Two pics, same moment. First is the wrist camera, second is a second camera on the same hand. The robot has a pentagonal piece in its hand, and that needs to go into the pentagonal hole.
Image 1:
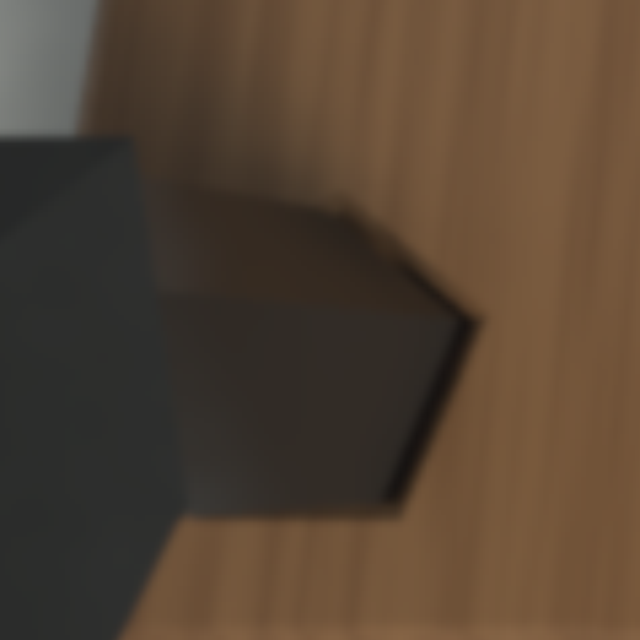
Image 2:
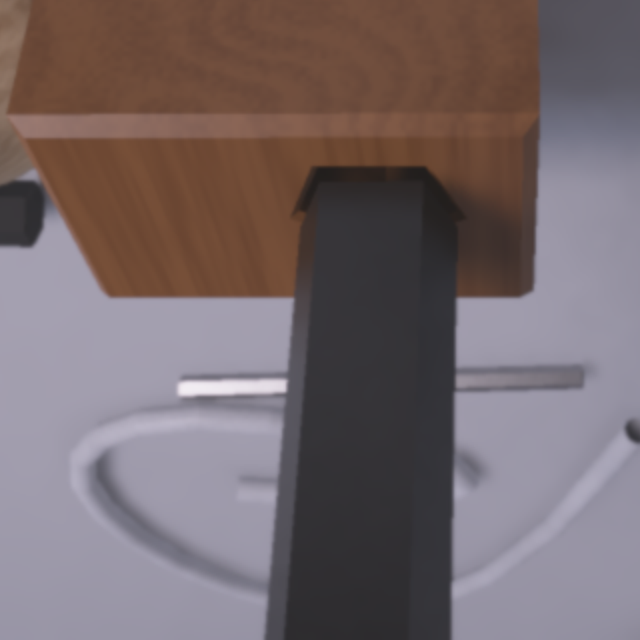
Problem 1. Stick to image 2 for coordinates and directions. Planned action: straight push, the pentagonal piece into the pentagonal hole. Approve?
Yes. It's lined up and straight, so push it straight in.

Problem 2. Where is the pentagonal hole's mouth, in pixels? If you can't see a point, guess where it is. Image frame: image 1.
(316, 369)

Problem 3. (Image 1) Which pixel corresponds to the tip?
(305, 369)

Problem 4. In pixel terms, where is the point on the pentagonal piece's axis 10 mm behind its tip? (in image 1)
(210, 365)

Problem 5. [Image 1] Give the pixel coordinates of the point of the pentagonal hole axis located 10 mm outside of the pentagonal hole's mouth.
(224, 366)

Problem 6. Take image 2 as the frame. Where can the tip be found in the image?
(376, 215)

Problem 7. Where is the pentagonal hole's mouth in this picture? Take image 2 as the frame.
(376, 204)

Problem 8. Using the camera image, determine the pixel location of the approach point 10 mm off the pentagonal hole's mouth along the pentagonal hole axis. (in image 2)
(370, 307)

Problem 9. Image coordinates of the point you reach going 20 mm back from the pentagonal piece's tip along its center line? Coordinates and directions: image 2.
(365, 432)

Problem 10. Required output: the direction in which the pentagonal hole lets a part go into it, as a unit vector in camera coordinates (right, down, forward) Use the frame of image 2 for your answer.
[0.01, -0.82, 0.58]

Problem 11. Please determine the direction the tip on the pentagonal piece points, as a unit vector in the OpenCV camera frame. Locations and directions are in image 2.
[0.01, -0.82, 0.58]

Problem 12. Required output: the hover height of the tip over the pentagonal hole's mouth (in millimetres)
1.1

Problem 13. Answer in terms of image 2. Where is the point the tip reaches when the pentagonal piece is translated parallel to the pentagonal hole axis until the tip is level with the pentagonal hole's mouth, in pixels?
(377, 204)

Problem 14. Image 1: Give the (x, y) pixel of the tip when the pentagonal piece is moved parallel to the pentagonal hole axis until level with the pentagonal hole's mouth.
(314, 369)

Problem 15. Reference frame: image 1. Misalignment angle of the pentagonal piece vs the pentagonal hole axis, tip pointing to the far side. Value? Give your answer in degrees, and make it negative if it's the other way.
0

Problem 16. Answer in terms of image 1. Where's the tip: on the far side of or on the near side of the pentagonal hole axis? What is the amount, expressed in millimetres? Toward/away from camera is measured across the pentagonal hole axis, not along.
0.1 mm to the far side
